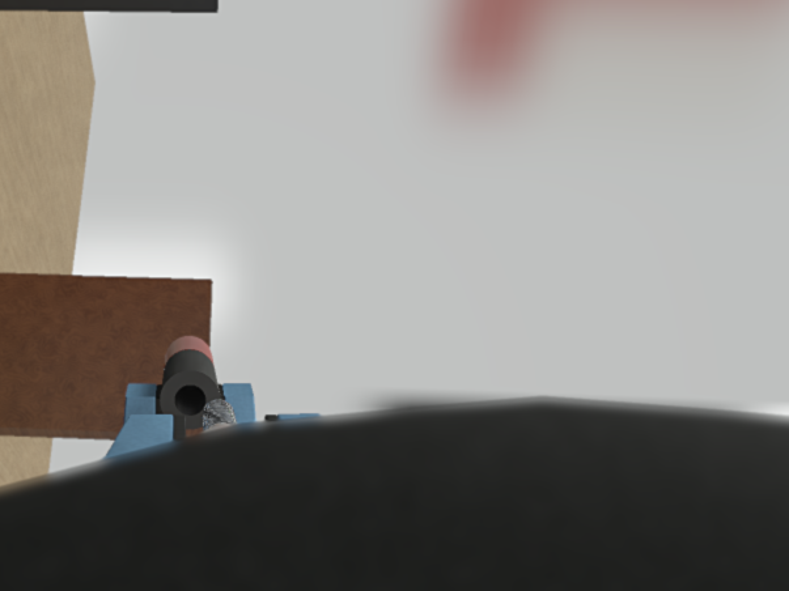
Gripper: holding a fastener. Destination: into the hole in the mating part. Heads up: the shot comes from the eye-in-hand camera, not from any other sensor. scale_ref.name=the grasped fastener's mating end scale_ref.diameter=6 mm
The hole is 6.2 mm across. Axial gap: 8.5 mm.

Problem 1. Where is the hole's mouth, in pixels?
[190, 400]

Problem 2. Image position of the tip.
[218, 414]

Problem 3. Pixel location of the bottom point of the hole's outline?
[190, 415]

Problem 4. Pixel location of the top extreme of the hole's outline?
[190, 384]

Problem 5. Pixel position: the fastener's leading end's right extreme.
[233, 414]

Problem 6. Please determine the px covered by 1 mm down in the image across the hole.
5.0

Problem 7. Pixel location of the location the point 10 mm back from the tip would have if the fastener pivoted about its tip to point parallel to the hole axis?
[220, 427]

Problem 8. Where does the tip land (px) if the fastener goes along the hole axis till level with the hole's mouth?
[216, 404]

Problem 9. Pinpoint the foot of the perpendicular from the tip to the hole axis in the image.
[190, 410]

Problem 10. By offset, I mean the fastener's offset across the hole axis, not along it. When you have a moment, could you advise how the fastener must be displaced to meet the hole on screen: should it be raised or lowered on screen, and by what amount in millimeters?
Raised, 0.8 mm

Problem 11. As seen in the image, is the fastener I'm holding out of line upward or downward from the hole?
downward

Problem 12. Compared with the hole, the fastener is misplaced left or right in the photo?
Right

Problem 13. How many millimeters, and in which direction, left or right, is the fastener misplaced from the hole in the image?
5.1 mm, right

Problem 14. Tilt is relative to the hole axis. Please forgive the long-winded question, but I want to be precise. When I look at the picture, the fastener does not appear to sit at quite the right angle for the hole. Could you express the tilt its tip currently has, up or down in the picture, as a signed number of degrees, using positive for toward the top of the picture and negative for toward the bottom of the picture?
-2°

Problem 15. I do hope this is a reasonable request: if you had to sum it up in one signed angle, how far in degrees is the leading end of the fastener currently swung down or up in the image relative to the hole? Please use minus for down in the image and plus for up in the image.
-2°
